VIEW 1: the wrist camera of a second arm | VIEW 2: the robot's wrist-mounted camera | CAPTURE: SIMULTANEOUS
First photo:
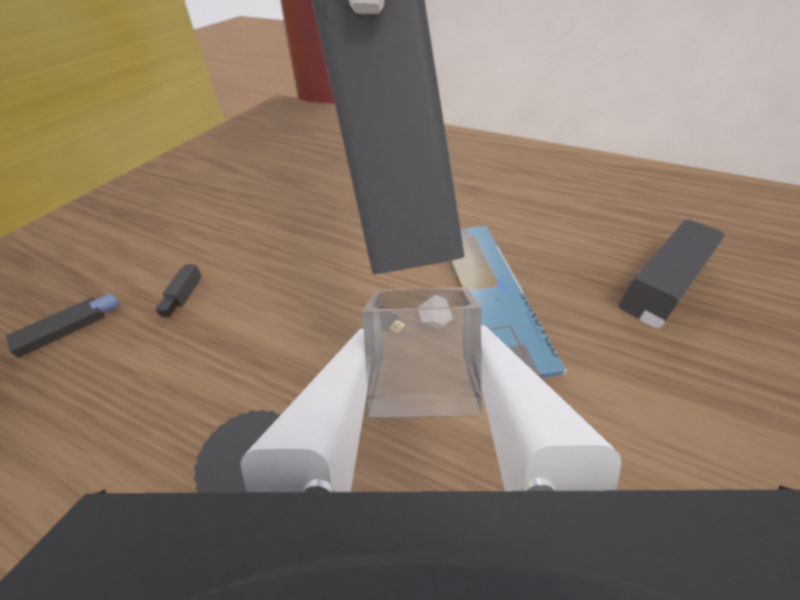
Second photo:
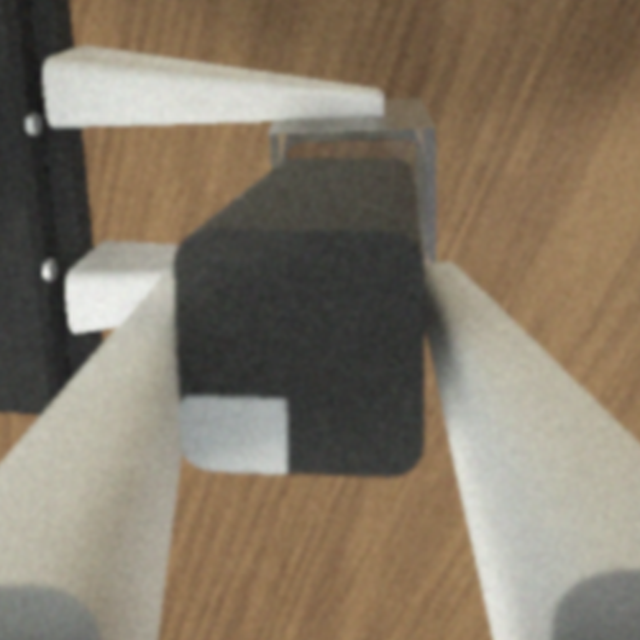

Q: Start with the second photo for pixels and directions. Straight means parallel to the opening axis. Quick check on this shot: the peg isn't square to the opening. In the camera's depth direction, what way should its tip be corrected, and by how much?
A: Toward the camera, 9°

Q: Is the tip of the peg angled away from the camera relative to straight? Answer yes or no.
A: yes

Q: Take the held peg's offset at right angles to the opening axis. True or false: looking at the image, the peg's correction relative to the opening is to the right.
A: True

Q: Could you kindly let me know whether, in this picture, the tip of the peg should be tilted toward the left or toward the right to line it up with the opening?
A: The tip should be tilted toward the left.

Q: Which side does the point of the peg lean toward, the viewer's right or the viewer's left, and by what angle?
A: The viewer's right, 3°

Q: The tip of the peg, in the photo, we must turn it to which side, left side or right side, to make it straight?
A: left

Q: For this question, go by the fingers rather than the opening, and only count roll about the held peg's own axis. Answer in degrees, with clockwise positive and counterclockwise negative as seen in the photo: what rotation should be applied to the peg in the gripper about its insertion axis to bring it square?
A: -2°

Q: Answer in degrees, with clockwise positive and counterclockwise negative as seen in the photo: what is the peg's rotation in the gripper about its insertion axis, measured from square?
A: +2°

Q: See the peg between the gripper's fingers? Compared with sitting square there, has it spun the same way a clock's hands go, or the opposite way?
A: It has spun the same way as a clock's hands, by 2°.
